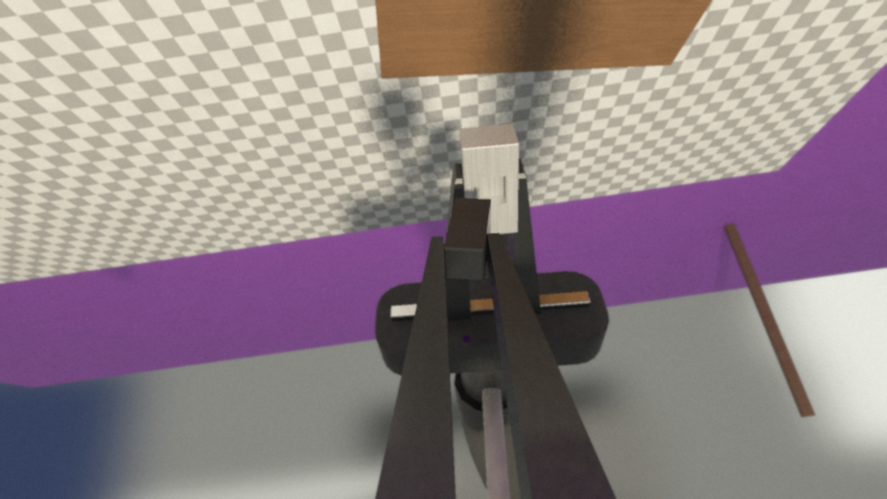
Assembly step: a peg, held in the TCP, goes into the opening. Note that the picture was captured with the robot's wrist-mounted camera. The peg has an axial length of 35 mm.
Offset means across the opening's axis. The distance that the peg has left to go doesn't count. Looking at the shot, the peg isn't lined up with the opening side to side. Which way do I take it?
Right
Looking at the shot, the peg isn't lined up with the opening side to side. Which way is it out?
Left
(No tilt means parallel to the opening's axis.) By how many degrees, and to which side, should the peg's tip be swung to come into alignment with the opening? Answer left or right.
10 degrees, left
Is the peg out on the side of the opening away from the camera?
No
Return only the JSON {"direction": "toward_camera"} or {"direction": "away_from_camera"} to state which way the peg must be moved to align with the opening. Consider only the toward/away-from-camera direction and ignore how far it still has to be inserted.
{"direction": "away_from_camera"}
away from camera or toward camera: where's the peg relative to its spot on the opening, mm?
toward camera, 8 mm
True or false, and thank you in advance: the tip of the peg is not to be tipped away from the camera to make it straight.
True
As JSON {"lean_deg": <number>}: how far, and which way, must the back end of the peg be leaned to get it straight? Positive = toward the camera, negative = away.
{"lean_deg": -4}
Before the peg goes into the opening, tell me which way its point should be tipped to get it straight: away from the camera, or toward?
Toward
